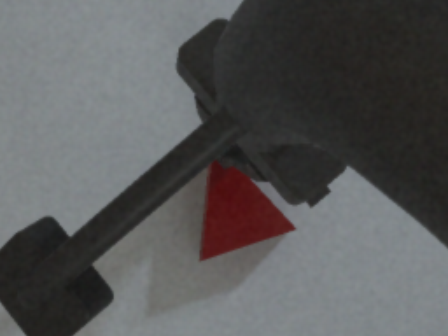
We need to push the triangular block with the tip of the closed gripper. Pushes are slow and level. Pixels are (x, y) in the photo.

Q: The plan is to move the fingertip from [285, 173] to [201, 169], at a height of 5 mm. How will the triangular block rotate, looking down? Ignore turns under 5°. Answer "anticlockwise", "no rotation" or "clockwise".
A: anticlockwise
